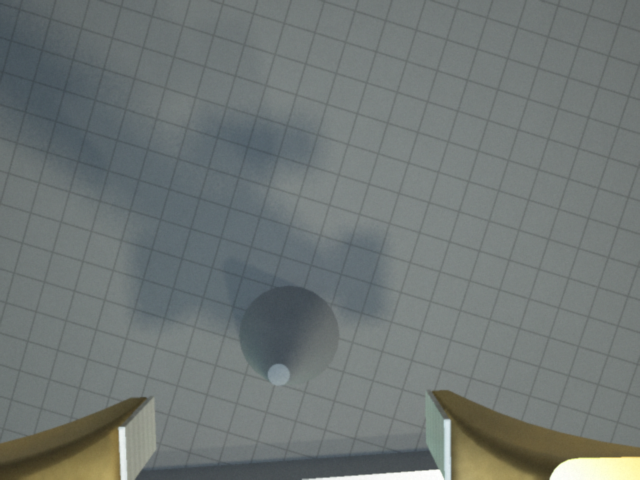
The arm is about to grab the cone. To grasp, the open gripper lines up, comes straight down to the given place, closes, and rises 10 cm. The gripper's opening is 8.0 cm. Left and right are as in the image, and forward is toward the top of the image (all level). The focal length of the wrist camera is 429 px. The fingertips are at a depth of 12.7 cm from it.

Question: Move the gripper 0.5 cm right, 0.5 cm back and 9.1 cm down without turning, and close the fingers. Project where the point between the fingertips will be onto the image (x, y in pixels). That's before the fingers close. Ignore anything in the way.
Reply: (311, 345)

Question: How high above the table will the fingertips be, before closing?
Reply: 3.7 cm

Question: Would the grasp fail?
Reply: No
